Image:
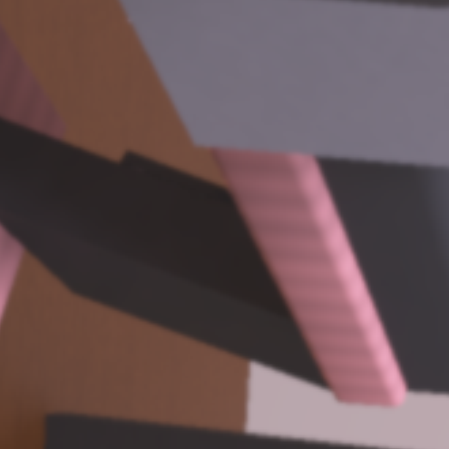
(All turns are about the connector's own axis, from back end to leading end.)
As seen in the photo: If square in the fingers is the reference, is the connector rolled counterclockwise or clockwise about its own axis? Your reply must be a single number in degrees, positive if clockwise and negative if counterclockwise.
16

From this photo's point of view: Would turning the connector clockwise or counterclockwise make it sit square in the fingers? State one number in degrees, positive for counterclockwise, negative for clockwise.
16
